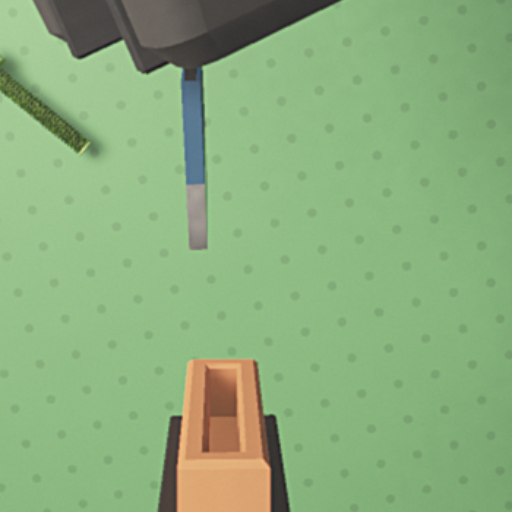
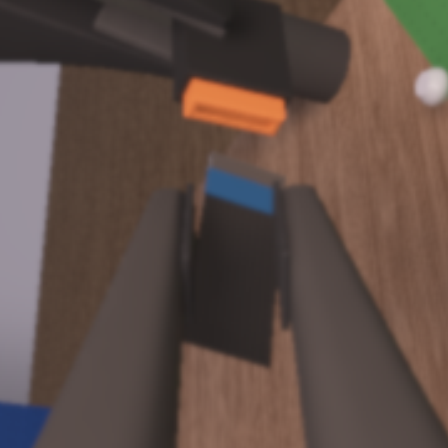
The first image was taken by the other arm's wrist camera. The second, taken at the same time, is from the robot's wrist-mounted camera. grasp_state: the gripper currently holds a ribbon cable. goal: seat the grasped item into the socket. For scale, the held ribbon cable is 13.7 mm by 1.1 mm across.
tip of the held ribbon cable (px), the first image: (199, 209)
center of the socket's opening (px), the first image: (223, 402)
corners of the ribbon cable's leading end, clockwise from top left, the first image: (192, 176), (207, 175), (207, 249), (189, 250)
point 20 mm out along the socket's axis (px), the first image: (222, 97)
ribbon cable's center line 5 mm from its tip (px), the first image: (195, 135)
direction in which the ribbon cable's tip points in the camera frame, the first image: [0.03, 0.95, 0.30]
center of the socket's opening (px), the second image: (235, 118)
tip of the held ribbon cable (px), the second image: (248, 165)
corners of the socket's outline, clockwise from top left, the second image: (199, 106), (273, 123), (269, 130), (195, 113)
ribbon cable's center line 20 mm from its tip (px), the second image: (238, 251)
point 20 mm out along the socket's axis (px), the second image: (242, 202)
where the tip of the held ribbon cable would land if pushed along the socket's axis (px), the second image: (243, 114)
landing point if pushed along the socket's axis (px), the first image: (200, 396)
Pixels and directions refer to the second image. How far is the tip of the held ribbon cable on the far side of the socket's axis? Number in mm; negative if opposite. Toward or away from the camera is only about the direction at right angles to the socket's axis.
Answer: -0.9
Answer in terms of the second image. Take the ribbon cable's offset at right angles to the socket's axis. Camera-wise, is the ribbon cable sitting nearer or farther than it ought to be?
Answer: nearer
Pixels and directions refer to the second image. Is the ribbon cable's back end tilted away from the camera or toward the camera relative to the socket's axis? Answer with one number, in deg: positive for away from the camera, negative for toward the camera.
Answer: -6.0
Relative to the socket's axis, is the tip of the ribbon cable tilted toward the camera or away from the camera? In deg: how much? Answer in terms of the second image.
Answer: 6.0° away
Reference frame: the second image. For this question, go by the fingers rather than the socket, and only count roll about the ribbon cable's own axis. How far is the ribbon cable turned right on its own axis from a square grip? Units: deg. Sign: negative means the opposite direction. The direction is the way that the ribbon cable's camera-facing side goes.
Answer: 21.9
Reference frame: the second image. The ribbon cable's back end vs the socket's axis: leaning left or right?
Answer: left
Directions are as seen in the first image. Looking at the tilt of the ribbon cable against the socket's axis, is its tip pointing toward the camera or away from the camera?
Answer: away
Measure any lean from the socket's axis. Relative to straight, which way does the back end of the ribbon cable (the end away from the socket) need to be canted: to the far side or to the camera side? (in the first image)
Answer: Far side
